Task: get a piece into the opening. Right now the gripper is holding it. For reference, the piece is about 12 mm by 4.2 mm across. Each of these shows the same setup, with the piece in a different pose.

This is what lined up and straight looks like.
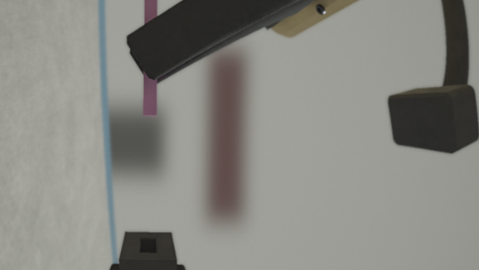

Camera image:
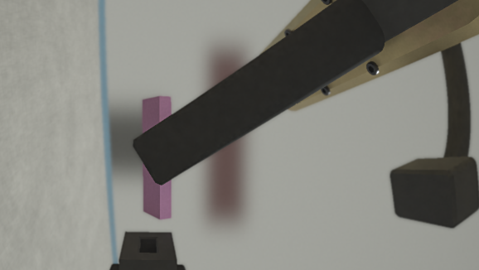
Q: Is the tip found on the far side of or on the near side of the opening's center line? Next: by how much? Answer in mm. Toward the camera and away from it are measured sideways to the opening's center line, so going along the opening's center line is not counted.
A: Near side, 1 mm
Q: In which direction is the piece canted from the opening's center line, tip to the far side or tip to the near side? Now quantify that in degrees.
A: Near side, 2°
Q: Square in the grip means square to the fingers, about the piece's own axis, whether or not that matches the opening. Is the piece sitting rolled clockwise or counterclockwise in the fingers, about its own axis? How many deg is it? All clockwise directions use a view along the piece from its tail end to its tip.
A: Counterclockwise, 27°

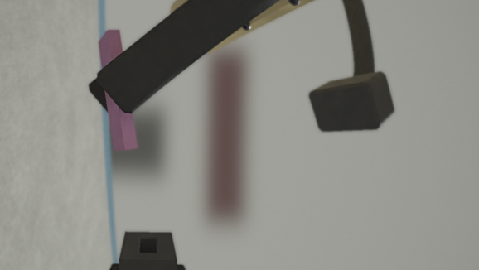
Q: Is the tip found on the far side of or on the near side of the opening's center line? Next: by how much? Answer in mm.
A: 0 mm
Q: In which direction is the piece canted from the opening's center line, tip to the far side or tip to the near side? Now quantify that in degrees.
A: Near side, 3°
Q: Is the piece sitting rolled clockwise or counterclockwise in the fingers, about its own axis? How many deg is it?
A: Counterclockwise, 3°
